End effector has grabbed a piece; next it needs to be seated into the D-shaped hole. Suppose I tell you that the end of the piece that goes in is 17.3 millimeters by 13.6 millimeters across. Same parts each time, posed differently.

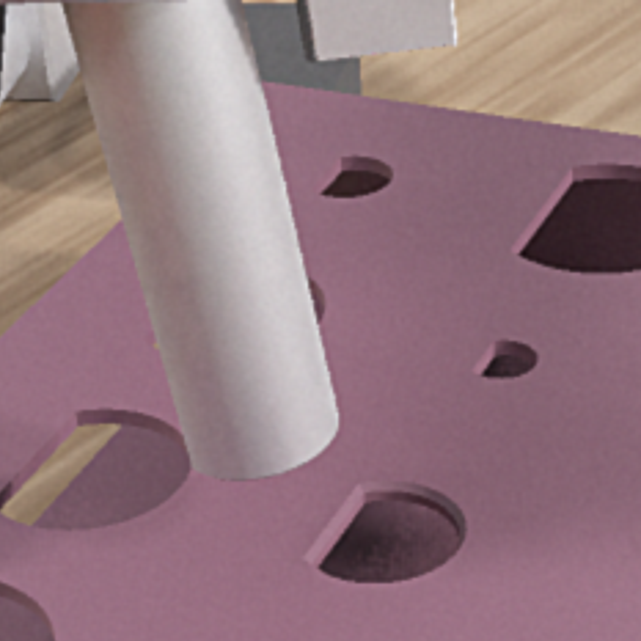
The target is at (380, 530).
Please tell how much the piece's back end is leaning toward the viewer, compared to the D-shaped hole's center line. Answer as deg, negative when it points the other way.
-2
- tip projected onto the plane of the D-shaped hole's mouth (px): (272, 540)

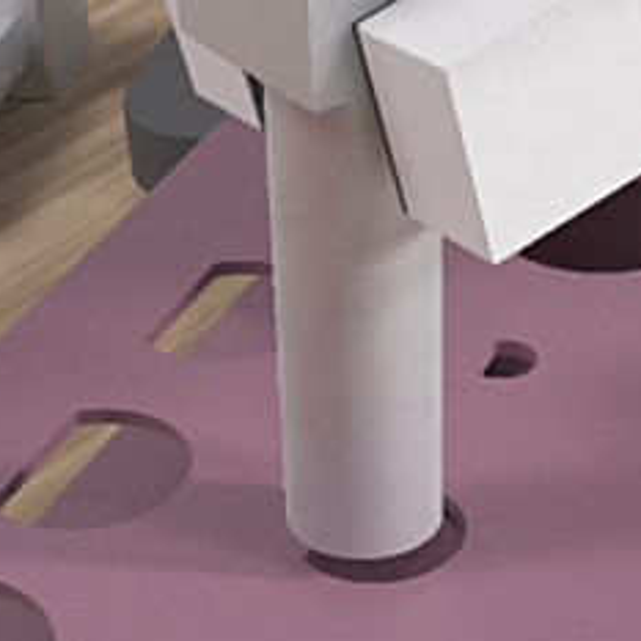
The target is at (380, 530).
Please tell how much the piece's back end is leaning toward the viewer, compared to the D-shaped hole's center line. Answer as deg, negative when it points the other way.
-1
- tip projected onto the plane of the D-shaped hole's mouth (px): (366, 537)

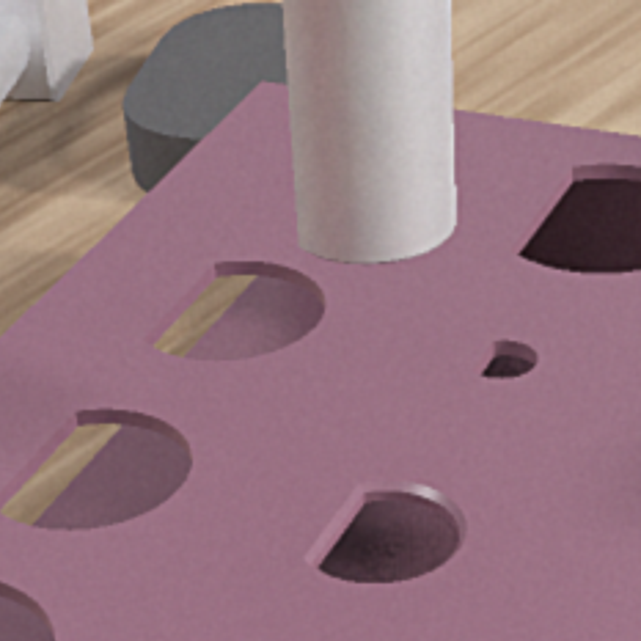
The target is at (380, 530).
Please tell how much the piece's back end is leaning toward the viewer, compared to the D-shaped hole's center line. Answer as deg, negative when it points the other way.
-3
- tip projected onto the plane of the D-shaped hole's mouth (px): (389, 517)

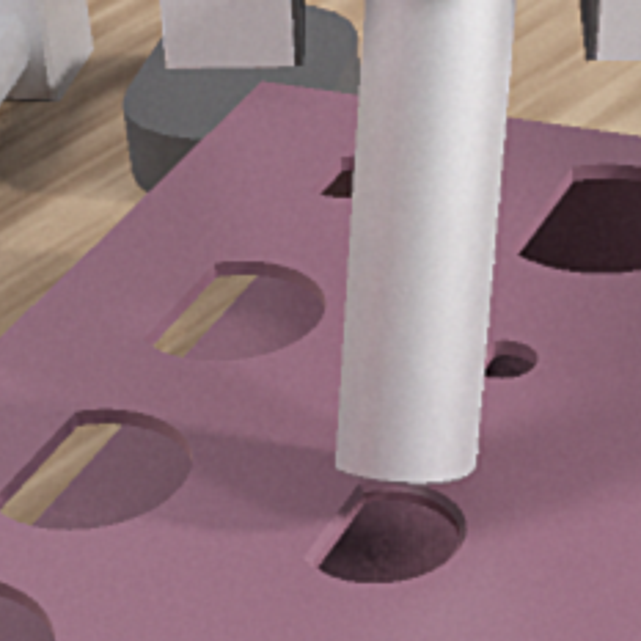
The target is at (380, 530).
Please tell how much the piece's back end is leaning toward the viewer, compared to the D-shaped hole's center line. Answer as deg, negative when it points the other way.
-18
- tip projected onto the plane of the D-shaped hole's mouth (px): (400, 501)

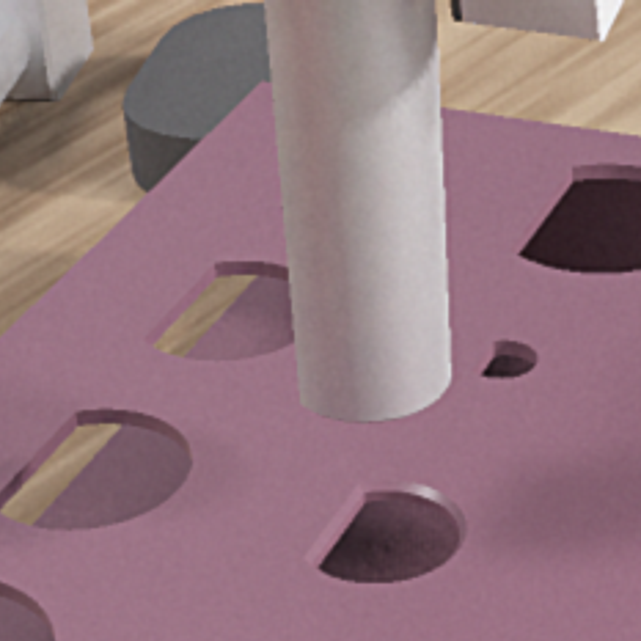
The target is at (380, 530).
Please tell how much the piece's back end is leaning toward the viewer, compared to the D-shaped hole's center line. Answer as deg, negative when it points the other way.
0
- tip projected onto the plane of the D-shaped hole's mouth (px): (380, 530)

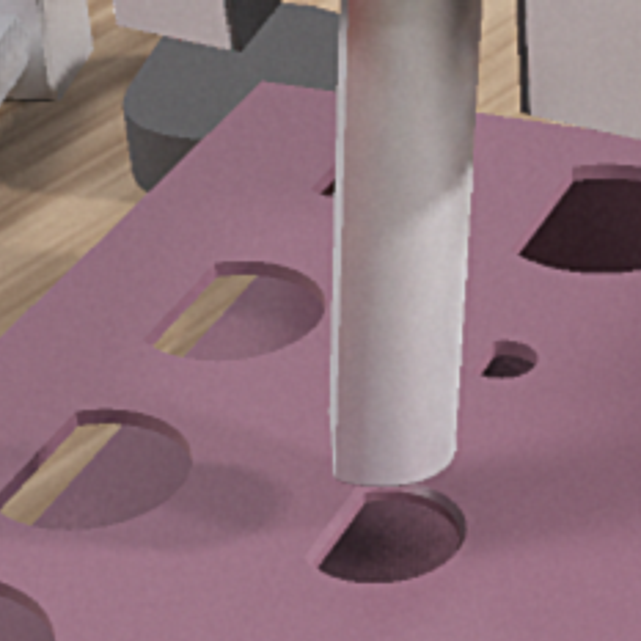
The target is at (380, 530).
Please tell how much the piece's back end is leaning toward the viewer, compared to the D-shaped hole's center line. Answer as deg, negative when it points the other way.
-3
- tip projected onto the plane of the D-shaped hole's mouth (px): (381, 519)

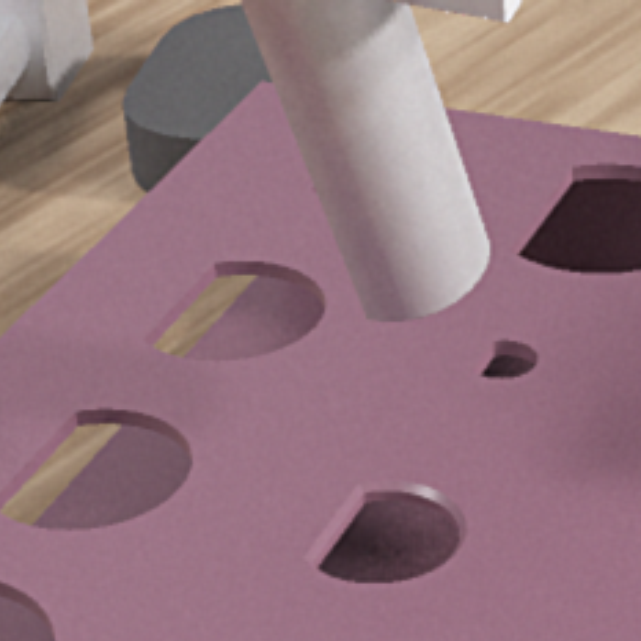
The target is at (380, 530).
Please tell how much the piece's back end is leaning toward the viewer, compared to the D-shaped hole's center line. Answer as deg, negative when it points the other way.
10
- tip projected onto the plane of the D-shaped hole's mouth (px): (424, 462)
